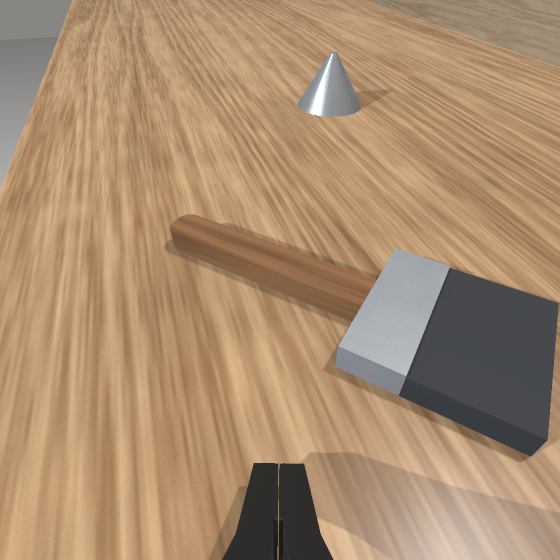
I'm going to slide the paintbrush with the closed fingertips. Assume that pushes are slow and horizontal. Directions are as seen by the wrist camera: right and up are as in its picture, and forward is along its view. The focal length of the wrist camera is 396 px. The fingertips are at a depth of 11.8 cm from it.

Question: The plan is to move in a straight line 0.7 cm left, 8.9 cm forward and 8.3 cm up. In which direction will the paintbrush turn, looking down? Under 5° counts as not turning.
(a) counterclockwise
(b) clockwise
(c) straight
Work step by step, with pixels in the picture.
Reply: The push goes from (278, 481) to (266, 235).
In the picture, it goes mostly up.
The center of mass is at (380, 306).
The push's line passes left of the center of mass.
Pushing up, left of the center of mass, turns it clockwise.
Answer: b

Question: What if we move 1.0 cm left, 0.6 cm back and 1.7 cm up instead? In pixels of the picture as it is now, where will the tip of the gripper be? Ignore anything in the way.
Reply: (243, 433)

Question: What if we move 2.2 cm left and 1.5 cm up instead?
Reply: (203, 430)

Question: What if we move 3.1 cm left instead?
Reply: (175, 481)

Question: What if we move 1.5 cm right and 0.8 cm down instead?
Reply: (330, 507)

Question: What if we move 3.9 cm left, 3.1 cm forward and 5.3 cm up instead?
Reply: (175, 297)

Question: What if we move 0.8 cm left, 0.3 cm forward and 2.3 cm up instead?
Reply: (251, 400)
